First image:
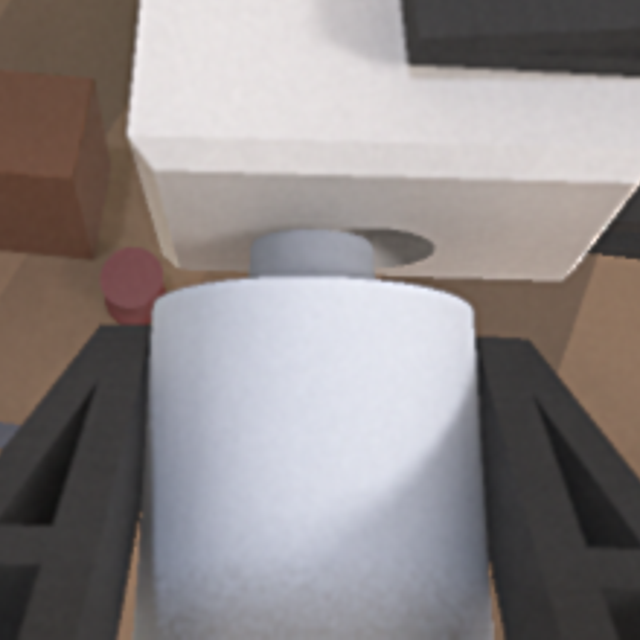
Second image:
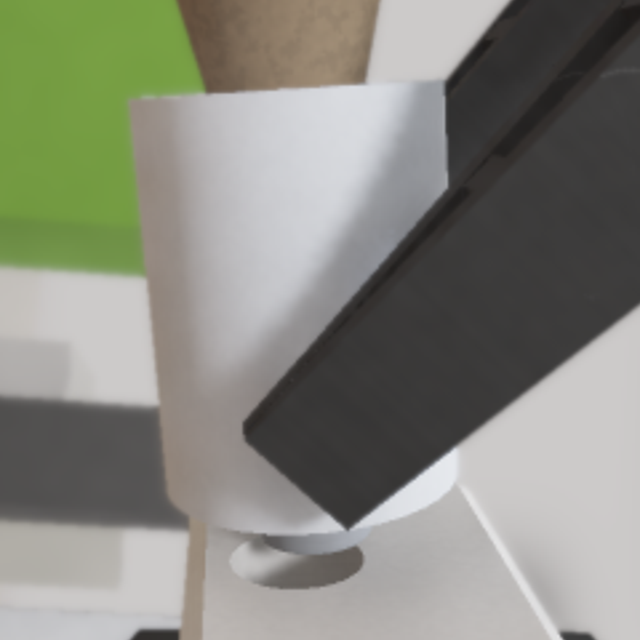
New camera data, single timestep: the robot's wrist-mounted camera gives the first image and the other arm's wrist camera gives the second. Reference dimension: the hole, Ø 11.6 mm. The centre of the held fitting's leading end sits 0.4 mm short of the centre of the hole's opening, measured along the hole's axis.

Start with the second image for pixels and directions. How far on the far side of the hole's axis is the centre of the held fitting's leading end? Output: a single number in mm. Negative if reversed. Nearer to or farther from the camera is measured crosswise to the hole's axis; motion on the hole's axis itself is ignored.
5.0
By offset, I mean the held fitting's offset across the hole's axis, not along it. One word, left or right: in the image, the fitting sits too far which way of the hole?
right
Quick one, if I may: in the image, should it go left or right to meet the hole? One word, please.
left
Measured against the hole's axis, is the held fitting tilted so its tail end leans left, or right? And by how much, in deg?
3.1° left
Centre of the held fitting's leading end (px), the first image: (311, 245)
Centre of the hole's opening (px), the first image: (367, 249)
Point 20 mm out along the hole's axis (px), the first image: (371, 505)
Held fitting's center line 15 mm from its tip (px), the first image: (311, 436)
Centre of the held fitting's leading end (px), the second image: (315, 530)
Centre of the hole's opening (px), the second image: (297, 558)
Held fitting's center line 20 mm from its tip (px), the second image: (301, 316)
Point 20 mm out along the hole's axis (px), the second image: (294, 332)
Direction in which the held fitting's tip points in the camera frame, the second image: [0.06, 0.97, 0.22]
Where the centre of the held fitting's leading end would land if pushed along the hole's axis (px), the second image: (315, 534)
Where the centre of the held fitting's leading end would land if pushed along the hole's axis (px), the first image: (311, 240)
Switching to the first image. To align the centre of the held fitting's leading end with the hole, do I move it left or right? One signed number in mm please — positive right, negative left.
4.7
